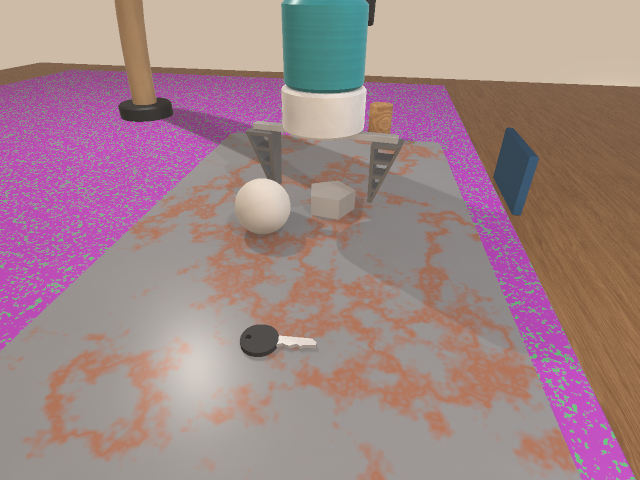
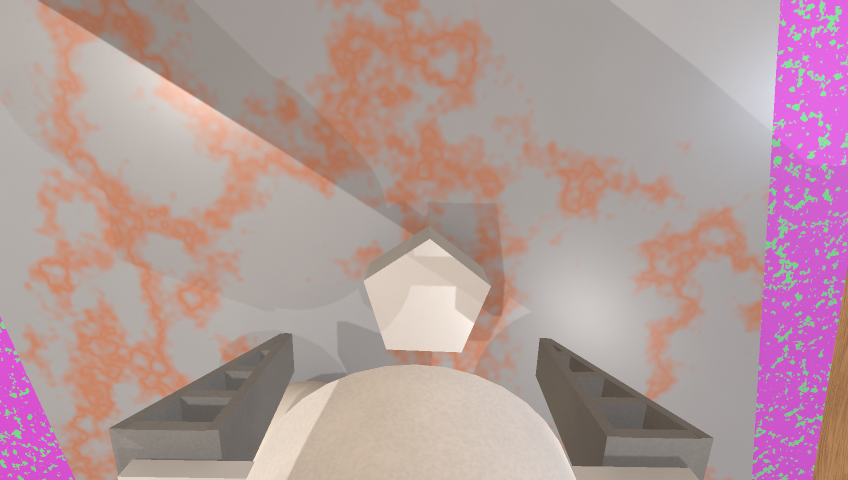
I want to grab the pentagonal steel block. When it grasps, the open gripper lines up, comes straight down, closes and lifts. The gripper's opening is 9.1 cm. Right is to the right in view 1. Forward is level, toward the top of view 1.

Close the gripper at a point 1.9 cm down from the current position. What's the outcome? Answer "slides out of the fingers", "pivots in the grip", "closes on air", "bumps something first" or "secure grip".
secure grip
